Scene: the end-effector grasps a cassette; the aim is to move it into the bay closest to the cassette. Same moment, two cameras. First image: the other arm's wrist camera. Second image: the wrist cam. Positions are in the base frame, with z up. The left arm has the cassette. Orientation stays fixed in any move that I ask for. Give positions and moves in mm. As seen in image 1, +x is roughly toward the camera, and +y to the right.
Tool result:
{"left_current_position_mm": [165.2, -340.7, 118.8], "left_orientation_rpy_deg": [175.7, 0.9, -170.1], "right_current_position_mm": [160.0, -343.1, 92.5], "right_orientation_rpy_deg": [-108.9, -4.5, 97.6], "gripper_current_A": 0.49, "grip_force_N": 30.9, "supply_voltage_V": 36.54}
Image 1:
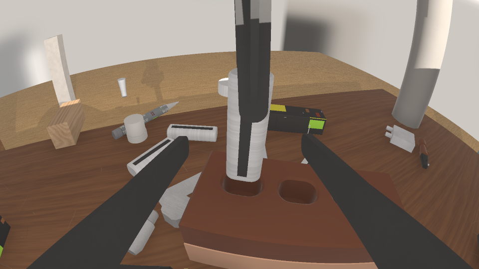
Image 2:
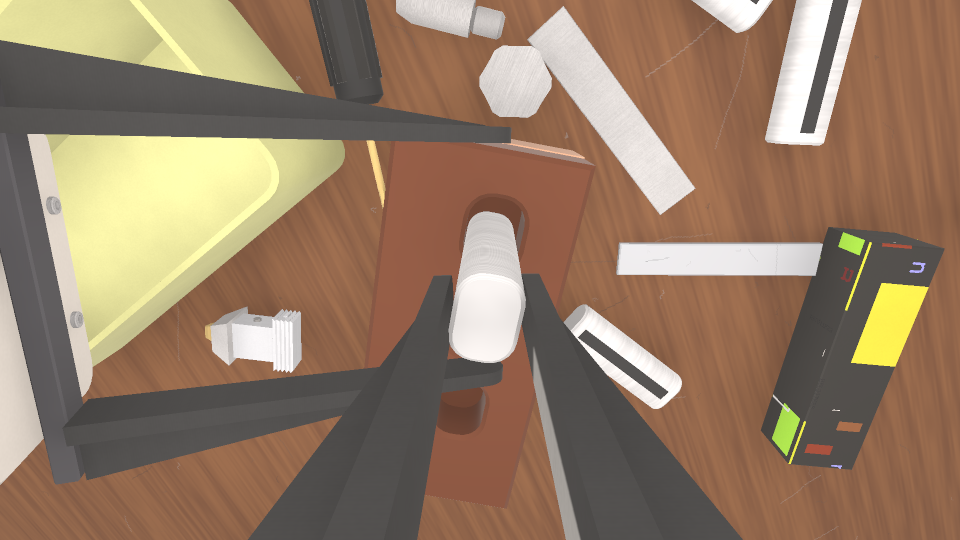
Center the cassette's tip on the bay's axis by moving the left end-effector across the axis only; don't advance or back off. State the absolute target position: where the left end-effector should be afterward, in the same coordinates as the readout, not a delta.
[163.0, -340.9, 118.8]
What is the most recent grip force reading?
30.9 N
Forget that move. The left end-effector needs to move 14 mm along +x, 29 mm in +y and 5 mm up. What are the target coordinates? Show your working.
Now at [165.2, -340.7, 118.8]
Move by [14.0, 29.0, 5.0]
x: 165.2 + 14.0 = 179.2
y: -340.7 + 29.0 = -311.7
z: 118.8 + 5.0 = 123.8
Answer: [179.2, -311.7, 123.8]
